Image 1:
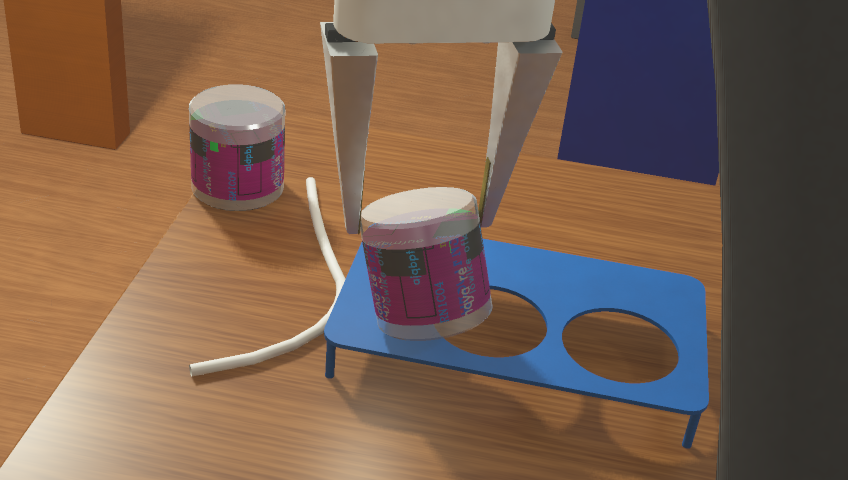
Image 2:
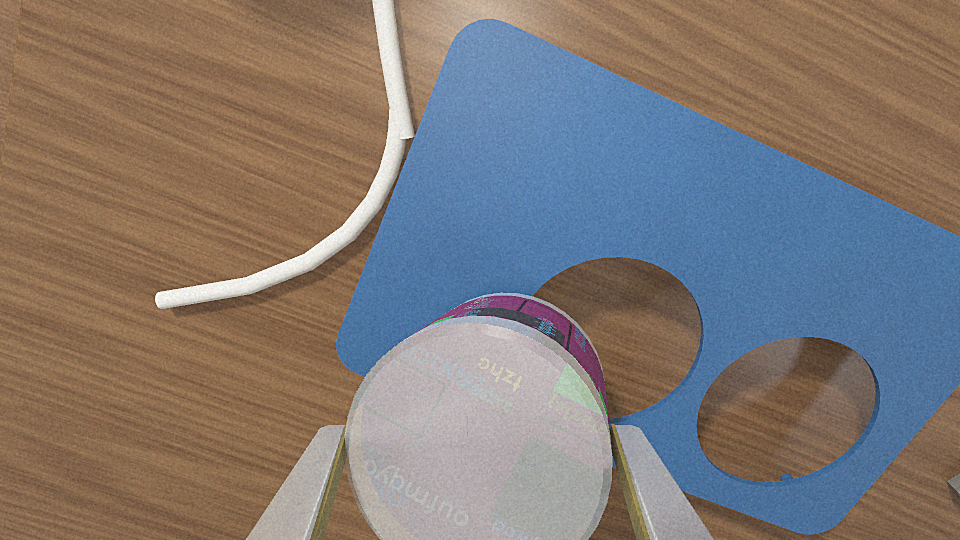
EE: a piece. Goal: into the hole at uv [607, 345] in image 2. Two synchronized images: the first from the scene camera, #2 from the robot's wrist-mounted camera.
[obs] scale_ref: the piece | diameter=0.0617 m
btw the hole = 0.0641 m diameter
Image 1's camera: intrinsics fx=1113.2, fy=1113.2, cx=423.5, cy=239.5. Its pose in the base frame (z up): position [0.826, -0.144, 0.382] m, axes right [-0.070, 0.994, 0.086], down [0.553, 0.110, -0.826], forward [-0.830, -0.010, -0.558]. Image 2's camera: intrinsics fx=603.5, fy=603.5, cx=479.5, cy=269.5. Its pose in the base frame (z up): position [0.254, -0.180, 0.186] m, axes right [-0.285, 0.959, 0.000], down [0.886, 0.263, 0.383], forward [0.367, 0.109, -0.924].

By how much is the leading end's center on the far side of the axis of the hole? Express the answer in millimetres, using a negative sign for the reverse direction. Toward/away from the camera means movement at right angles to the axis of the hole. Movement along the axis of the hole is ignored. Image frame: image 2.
0.3
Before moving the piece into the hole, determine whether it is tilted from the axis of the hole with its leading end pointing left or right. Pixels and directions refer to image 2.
Right
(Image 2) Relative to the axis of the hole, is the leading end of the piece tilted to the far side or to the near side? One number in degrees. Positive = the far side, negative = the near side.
20
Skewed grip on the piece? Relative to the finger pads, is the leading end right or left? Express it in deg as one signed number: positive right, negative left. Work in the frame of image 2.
10
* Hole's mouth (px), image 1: x=489, y=319
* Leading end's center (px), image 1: x=435, y=317
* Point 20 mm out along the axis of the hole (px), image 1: x=494, y=290
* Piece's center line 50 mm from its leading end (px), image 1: x=420, y=229
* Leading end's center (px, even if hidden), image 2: x=508, y=385
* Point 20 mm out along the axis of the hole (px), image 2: x=620, y=377
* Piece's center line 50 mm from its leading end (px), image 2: x=481, y=440
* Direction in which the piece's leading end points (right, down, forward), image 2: [0.18, -0.08, 0.98]
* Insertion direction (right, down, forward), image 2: [0.00, -0.38, 0.92]
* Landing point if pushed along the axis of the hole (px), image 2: x=506, y=367
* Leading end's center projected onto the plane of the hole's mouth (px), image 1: x=433, y=333
